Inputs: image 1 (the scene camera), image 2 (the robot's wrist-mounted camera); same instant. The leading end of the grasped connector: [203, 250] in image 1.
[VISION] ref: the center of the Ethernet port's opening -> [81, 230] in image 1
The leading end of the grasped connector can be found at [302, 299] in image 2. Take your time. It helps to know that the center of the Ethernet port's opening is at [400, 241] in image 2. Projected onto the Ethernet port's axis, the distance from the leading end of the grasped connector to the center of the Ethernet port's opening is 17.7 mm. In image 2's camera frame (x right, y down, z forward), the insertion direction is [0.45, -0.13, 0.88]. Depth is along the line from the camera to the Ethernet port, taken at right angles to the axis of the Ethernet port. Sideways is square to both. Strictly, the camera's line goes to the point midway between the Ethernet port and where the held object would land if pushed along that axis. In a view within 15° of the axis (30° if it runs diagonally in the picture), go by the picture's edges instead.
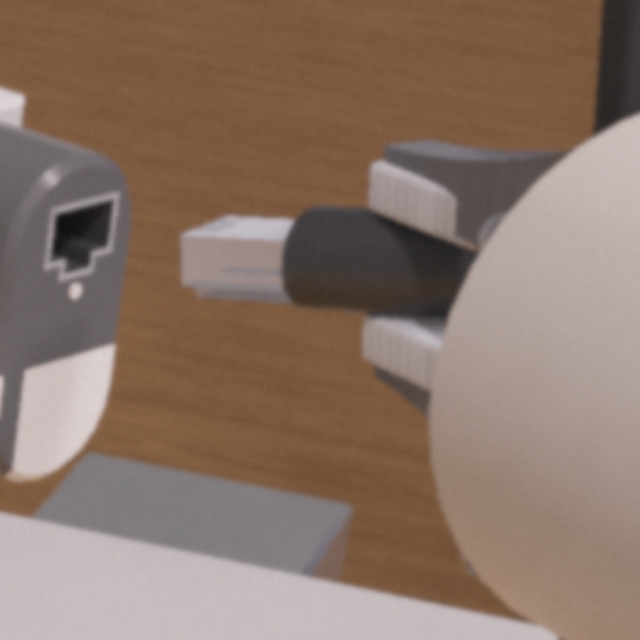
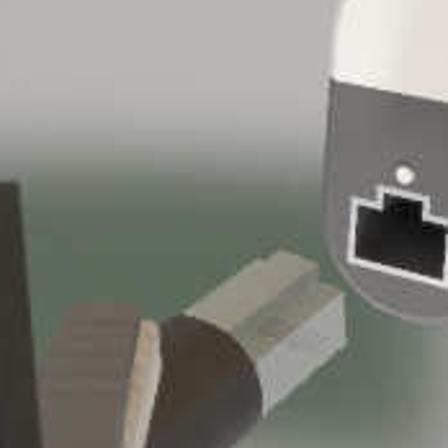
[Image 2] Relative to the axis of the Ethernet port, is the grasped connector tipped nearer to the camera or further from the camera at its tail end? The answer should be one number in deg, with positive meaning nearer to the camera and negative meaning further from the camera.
-14.2
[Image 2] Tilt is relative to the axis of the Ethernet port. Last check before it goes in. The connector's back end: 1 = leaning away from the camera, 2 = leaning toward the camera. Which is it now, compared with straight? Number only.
1
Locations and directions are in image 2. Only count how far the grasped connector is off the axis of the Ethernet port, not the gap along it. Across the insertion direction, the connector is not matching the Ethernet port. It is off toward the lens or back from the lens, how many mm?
Back from the lens, 3.5 mm.
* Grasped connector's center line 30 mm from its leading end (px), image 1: [416, 263]
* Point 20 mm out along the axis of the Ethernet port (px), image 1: [198, 272]
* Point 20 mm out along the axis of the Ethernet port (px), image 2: [321, 300]
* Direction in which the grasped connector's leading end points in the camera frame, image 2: [0.58, -0.29, 0.76]
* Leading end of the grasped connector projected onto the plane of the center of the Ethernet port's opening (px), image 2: [373, 247]
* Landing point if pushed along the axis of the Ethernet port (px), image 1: [100, 214]
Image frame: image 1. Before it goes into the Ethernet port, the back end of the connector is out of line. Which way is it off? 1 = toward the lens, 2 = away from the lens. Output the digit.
2
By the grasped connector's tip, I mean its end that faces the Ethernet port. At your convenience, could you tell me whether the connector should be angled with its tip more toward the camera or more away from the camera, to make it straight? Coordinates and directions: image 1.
Away
